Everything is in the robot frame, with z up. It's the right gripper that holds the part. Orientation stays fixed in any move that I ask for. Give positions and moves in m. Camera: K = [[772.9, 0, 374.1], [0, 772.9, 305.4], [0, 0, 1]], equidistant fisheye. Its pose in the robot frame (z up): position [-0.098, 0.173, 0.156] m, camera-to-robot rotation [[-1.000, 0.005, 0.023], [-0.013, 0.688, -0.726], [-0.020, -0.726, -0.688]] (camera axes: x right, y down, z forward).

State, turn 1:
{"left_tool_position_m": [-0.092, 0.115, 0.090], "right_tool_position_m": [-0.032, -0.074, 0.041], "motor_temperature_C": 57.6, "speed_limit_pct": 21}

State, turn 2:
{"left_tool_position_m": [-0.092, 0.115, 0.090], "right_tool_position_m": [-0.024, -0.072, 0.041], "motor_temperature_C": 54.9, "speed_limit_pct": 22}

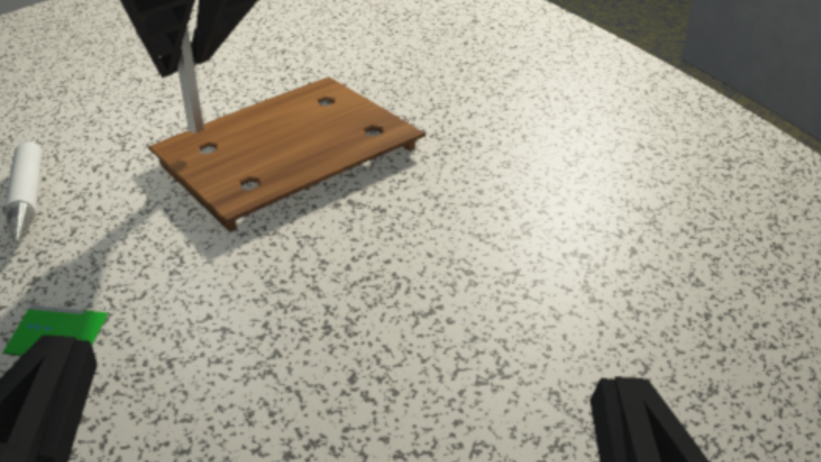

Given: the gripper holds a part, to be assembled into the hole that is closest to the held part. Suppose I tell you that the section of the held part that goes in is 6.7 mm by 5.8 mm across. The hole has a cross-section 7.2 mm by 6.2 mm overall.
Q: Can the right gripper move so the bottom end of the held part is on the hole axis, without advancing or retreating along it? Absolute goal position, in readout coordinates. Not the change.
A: [-0.027, -0.072, 0.041]

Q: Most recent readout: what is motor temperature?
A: 54.9 C
